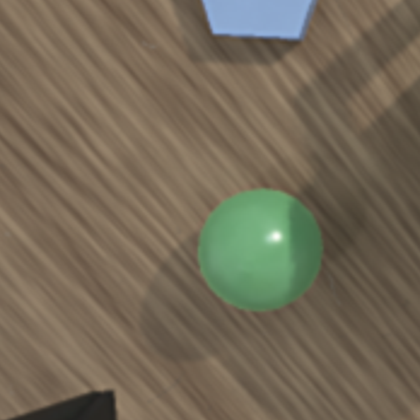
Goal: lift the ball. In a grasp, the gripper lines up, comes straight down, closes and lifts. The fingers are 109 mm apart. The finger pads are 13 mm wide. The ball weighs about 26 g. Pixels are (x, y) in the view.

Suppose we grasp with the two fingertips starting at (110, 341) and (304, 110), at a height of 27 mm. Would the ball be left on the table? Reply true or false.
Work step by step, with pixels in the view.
Way in: clear.
The fingers overlap it by 12 mm from their tips.
They only catch its edge, so the first finger pushes it aside.
Answer: true
